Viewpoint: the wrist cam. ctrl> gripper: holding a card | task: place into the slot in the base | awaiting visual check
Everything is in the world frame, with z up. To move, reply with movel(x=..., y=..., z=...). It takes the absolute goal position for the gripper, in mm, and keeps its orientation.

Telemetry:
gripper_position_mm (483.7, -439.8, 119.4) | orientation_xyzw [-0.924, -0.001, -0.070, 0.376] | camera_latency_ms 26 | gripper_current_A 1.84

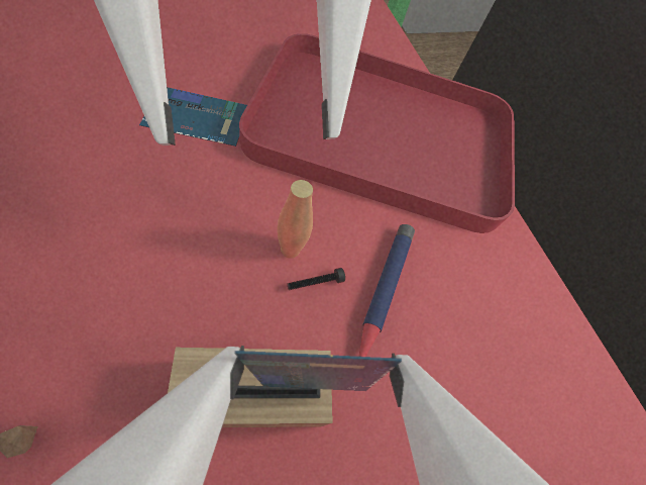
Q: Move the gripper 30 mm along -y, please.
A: movel(x=483.7, y=-469.8, z=119.4)
